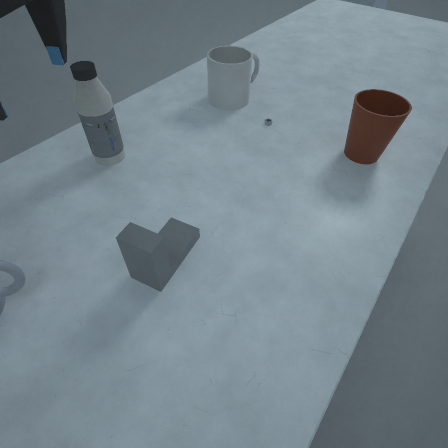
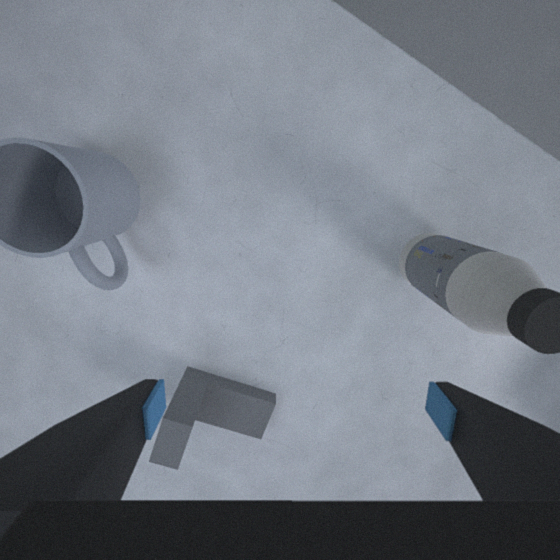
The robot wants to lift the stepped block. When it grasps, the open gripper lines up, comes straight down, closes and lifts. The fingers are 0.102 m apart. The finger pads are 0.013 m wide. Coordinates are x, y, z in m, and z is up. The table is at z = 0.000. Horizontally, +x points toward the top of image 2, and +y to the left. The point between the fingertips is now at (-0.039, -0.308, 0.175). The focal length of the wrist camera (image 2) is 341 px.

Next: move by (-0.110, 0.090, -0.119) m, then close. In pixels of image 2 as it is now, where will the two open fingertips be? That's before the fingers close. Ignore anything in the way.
(111, 425) and (238, 426)

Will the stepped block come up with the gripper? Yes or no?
Yes

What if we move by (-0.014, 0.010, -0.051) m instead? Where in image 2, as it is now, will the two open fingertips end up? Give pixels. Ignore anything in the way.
(178, 359) and (365, 361)

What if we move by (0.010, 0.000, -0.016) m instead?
(174, 351) and (413, 353)

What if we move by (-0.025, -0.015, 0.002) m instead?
(206, 449) and (456, 450)

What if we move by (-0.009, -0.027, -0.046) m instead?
(246, 355) and (438, 357)
